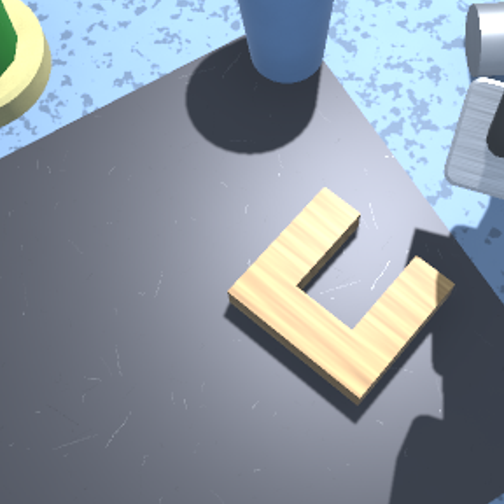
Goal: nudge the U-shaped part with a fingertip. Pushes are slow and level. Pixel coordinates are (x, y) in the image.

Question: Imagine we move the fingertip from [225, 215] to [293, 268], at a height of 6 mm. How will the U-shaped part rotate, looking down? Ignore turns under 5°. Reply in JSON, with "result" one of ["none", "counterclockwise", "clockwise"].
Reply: {"result": "none"}
